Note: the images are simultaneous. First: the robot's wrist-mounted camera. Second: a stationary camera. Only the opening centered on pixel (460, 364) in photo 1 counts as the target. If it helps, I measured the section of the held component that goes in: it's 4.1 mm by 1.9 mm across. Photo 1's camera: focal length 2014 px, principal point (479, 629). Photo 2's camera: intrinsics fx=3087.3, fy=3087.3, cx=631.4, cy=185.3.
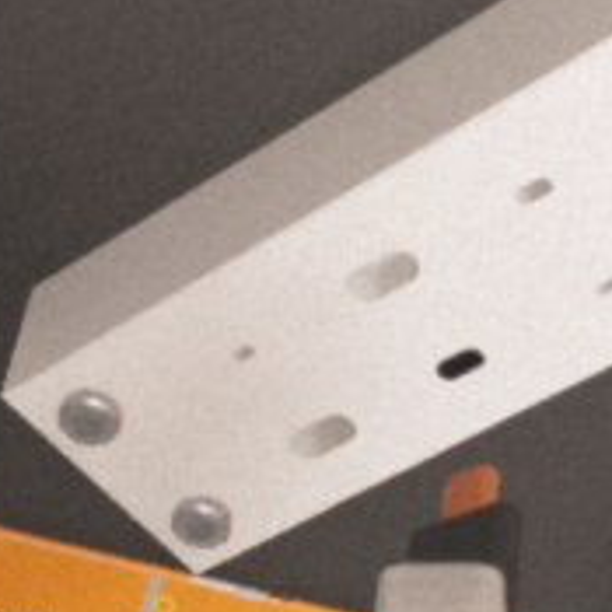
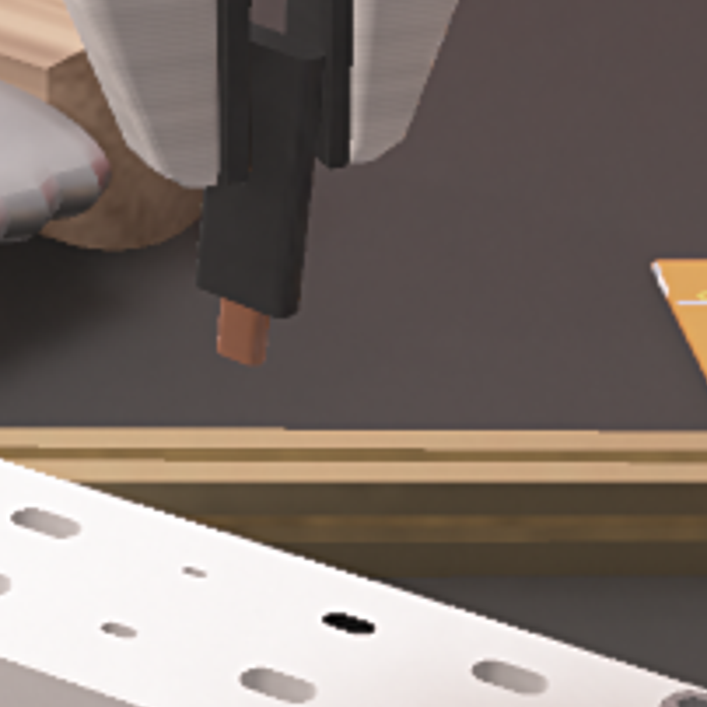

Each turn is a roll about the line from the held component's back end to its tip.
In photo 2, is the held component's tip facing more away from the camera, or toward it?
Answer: Away

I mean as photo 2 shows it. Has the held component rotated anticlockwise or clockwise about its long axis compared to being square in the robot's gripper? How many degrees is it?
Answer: 31° anticlockwise
